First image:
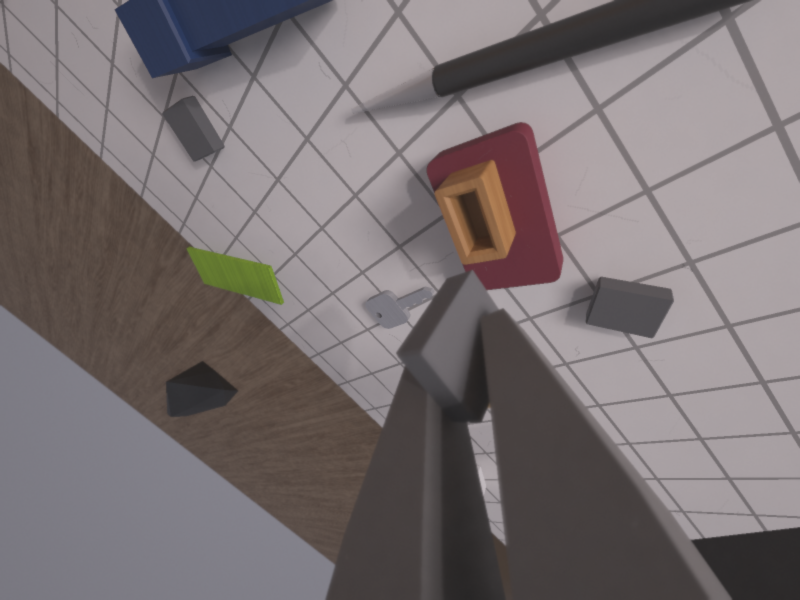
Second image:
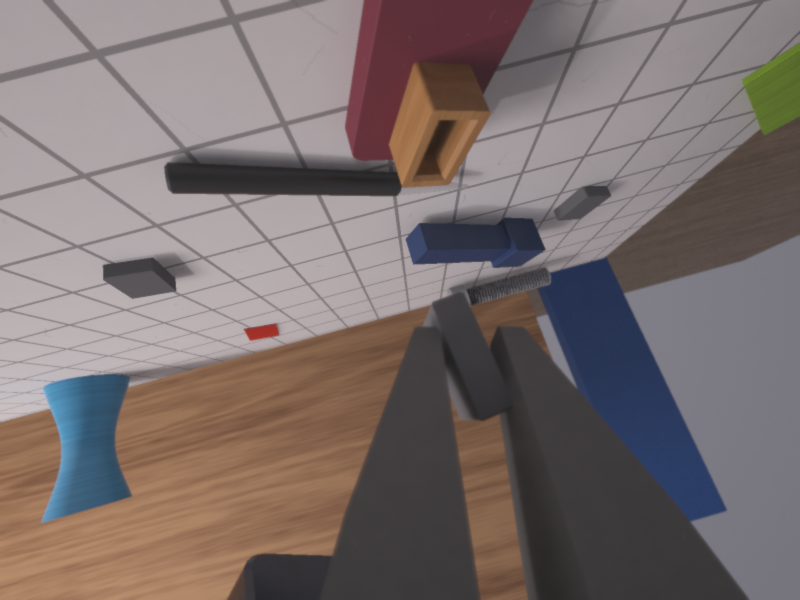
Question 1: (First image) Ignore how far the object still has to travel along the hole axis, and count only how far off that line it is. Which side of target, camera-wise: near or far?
Near.

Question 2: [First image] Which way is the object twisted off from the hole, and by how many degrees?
Counterclockwise, 13°

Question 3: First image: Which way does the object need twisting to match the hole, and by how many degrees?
Clockwise, 13°

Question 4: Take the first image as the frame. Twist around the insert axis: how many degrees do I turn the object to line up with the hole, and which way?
13°, clockwise

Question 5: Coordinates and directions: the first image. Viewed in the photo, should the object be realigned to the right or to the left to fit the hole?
Left

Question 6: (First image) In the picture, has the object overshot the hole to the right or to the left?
It has overshot to the right.

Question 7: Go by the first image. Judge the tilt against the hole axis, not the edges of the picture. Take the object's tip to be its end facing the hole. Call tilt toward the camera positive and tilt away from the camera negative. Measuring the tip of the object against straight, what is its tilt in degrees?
+5°

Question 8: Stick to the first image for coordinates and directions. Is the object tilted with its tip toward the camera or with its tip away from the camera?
It's tilted 5° with its tip toward the camera.

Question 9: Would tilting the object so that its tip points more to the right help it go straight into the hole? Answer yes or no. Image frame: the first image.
no

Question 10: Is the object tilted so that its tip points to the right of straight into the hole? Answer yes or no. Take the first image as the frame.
yes

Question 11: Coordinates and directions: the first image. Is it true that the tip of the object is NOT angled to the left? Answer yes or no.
yes
